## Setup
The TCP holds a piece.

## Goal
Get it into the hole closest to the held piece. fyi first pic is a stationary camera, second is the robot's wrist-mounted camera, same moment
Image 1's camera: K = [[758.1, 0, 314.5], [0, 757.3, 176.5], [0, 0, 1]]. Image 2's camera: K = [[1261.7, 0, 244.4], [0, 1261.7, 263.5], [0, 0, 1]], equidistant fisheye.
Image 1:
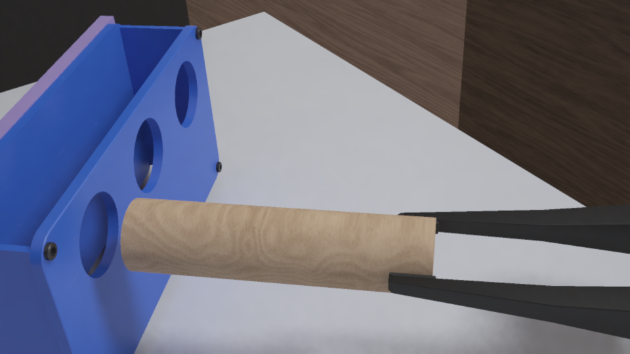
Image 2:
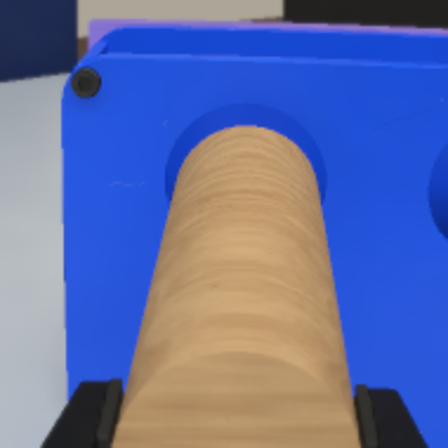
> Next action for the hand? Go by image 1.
It's lined up and straight, so push it straight in.
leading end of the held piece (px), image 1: [136, 234]
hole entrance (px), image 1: [100, 234]
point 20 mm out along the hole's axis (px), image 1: [147, 238]
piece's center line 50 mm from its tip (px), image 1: [258, 243]
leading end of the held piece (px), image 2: [246, 195]
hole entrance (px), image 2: [245, 182]
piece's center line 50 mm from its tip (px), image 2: [243, 277]
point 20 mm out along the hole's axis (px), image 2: [244, 208]
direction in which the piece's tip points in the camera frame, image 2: [0.01, -0.32, 0.95]
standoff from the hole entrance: 0.0153 m
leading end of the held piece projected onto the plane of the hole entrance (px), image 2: [247, 176]
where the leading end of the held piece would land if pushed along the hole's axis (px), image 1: [99, 231]
